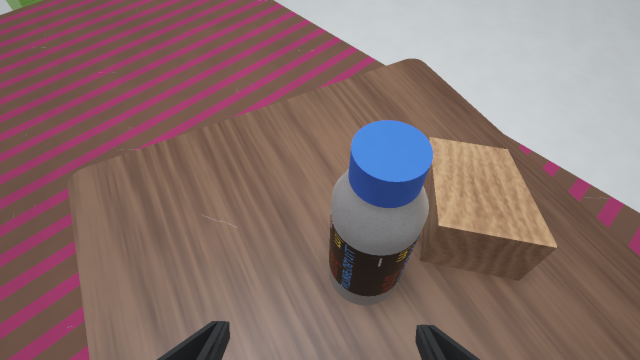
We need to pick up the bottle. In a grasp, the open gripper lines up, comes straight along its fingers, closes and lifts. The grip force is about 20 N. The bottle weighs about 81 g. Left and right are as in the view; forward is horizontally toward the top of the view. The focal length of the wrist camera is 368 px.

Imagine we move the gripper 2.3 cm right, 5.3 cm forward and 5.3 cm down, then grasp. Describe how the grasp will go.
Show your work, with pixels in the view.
Open fingertips: (321, 238) and (424, 239)
Their height above the table: 5.3 cm
Way in: clear.
The fingers overlap it by 1.9 cm from their tips.
Width at the pads: 3.7 cm
Once gripped, the pads press on it about 15° from head-on.
Weight: about 81 g
Center of mass: (372, 231)
The pads can hold that.
Answer: It's held firmly, and lifts cleanly.

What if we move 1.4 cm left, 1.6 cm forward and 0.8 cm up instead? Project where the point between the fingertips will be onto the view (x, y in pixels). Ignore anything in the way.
(269, 258)

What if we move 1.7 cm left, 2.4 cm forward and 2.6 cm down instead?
(271, 277)

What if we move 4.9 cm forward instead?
(321, 173)

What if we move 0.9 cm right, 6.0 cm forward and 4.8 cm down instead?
(340, 218)

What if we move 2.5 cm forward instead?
(322, 240)

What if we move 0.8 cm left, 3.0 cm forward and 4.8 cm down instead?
(300, 285)

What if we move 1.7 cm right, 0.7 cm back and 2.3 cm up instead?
(415, 339)
